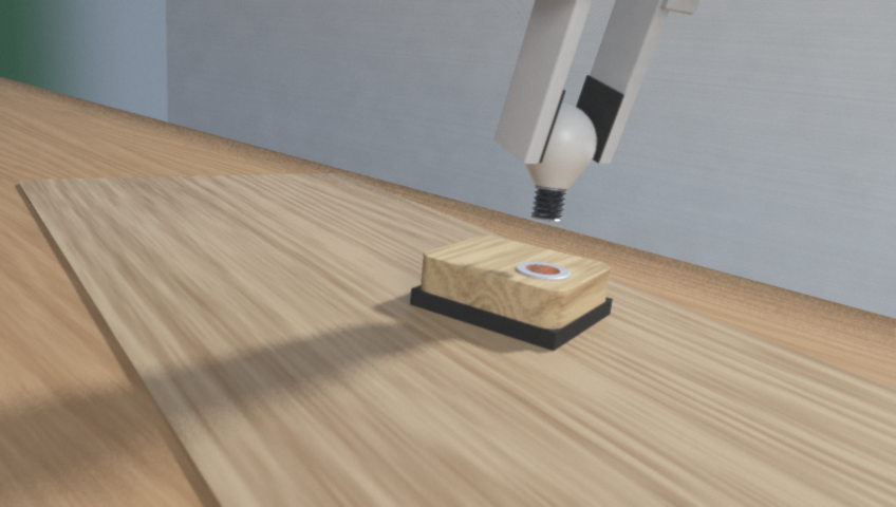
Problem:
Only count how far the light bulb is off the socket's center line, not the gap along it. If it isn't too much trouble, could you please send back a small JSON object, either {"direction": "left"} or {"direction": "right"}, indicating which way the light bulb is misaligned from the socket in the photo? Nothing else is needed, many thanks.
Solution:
{"direction": "left"}

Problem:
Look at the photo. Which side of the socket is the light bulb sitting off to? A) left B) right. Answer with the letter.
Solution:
A

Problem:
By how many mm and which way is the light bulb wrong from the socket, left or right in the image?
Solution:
1.3 mm left

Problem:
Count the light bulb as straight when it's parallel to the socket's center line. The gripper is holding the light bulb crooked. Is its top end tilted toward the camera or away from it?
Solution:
away

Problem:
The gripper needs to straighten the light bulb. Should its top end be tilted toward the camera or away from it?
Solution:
toward
